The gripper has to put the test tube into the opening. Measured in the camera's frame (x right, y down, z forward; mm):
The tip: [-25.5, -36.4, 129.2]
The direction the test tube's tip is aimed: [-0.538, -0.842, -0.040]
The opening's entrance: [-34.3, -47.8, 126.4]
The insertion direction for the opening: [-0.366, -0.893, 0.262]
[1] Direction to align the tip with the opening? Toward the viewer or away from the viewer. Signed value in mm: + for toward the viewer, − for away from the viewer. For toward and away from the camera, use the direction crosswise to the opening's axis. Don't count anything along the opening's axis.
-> 5.8
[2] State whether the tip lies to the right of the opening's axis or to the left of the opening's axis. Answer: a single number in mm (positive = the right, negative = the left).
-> 4.4
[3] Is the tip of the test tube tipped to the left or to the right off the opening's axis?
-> left
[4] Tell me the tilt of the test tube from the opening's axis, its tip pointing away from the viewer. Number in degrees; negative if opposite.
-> -16
